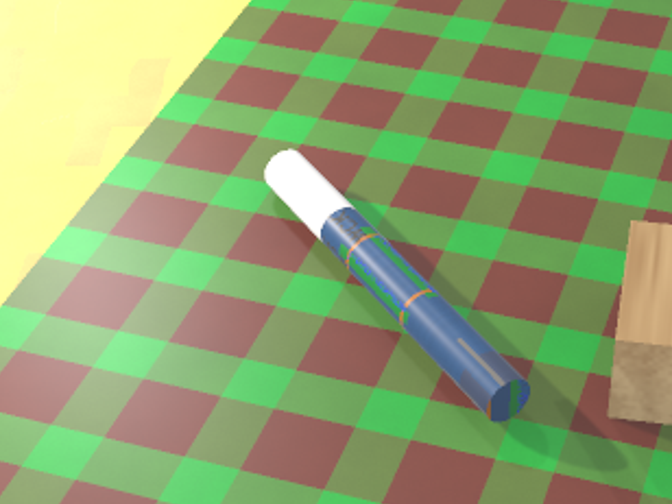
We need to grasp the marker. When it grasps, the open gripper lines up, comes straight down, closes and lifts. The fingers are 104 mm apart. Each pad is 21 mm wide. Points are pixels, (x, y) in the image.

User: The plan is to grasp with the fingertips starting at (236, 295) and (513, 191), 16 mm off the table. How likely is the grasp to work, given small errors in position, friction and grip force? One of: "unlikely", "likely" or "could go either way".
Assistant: unlikely
